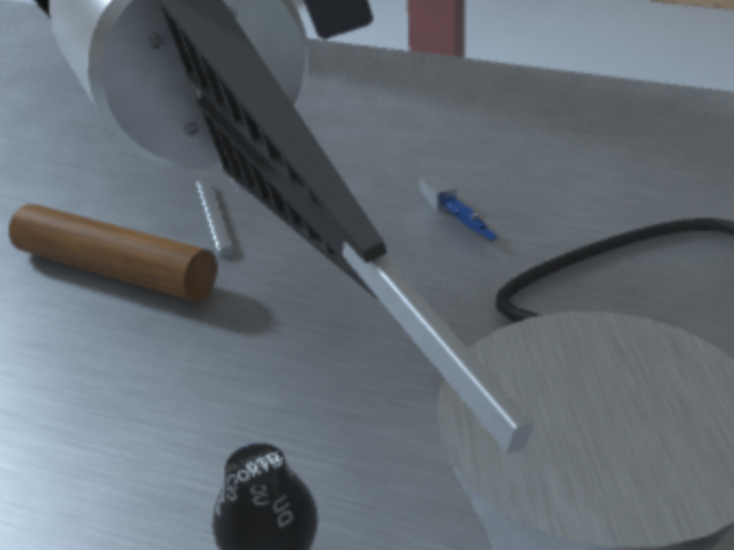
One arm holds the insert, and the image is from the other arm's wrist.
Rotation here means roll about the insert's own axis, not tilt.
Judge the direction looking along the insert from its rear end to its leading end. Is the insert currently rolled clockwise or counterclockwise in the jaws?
Counterclockwise

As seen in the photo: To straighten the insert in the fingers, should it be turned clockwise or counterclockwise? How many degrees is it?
23 degrees counterclockwise

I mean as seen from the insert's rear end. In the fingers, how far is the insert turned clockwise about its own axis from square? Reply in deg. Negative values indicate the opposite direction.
-23

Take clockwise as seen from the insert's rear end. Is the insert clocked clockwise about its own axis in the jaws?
No
